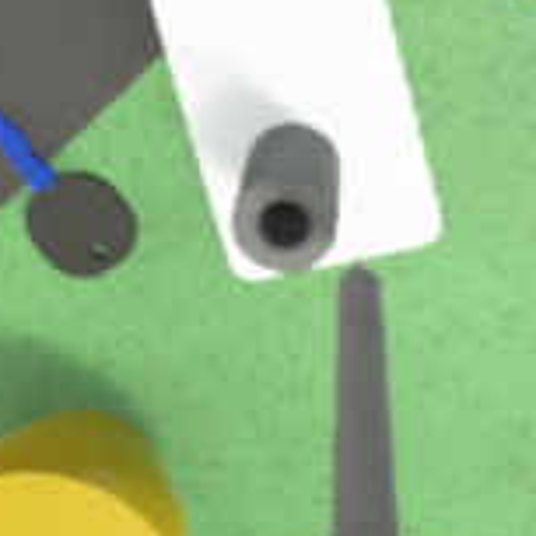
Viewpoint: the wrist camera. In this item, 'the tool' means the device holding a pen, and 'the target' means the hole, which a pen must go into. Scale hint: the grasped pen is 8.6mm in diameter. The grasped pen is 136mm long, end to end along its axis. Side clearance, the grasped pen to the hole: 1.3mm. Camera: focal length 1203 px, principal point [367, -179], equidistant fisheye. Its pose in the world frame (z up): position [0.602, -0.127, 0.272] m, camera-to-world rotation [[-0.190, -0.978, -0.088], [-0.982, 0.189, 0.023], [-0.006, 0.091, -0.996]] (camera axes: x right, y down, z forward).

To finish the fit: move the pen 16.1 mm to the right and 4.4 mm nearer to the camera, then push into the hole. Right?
No. That move goes the wrong way. Tilt the pen's back end 5.7 deg further from the camera, pivoting on its leading end. Move the pen 16.1 mm to the left and 4.4 mm nearer to the camera. Then guide it straight in.

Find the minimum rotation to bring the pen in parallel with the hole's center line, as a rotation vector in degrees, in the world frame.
[-2, -5, 0]

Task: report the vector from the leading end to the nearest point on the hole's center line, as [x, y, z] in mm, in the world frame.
[8.8, 14.1, 0.0]

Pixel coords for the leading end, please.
[358, 256]

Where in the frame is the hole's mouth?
[283, 226]

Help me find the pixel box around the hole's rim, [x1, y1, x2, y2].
[257, 202, 310, 250]

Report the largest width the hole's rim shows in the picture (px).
54

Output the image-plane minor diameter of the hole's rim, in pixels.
47

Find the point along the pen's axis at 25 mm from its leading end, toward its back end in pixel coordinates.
[359, 301]

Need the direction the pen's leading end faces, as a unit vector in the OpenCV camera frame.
[-0.02, 0.01, 1.00]

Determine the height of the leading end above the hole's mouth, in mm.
1.6

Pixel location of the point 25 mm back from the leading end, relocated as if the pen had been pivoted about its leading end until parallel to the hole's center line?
[356, 312]

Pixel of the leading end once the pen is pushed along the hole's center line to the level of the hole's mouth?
[358, 252]
